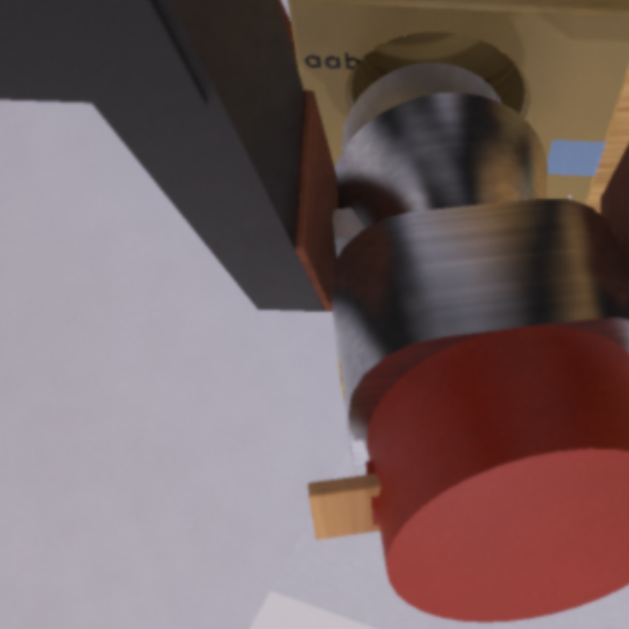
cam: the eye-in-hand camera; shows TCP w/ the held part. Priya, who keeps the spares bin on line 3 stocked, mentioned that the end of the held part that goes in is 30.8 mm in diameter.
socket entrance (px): [437, 100]
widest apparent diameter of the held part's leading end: 159 px
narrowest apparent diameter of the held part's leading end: 134 px
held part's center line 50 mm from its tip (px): [478, 326]
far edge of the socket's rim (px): [435, 154]
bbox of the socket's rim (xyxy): [351, 36, 524, 154]
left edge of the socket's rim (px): [351, 96]
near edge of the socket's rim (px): [441, 36]
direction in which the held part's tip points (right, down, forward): [-0.17, -0.74, 0.64]
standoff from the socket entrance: 6 mm
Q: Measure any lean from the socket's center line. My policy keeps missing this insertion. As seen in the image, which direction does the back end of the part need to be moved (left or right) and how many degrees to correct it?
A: Left, 11 degrees
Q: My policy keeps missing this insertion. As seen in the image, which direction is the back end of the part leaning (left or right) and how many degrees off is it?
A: Right, 11 degrees
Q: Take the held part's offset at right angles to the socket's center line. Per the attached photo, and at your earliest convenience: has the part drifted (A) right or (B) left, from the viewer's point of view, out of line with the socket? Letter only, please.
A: B
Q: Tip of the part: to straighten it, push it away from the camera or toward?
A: Toward
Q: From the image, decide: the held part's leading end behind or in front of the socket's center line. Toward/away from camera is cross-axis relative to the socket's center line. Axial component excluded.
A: behind
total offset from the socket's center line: 4 mm
